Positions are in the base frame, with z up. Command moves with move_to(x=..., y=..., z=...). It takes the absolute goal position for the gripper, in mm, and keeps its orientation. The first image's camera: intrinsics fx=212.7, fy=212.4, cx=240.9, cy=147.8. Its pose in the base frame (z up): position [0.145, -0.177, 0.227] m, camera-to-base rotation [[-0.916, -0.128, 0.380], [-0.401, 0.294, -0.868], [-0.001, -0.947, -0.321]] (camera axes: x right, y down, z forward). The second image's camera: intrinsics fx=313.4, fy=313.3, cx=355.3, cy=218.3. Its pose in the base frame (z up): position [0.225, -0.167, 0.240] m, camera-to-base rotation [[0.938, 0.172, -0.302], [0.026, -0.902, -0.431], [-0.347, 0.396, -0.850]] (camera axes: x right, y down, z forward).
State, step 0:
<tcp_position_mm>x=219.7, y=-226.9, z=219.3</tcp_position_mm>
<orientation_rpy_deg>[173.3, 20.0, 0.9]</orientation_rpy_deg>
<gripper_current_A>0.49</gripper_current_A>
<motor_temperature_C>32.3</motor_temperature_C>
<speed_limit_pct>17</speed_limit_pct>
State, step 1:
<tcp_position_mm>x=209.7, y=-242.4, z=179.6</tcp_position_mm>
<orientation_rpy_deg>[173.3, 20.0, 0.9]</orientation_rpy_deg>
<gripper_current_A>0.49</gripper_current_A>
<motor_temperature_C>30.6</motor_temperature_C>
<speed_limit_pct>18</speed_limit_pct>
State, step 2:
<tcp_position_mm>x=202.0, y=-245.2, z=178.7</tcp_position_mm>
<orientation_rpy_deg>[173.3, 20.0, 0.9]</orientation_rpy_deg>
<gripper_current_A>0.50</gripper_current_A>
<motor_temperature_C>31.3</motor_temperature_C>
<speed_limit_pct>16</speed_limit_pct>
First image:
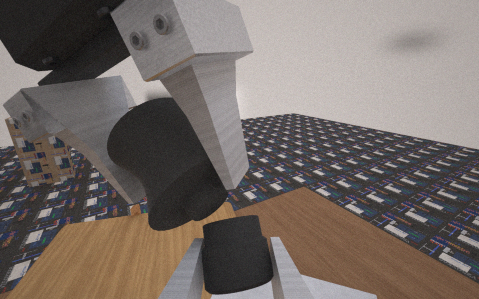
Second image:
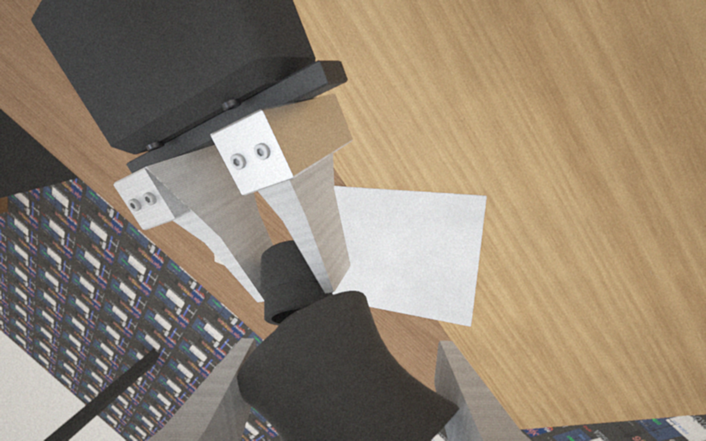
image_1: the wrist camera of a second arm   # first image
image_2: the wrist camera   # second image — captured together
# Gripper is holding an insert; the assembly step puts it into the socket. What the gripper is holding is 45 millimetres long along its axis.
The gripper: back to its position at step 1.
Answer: move_to(x=209.7, y=-242.4, z=179.6)
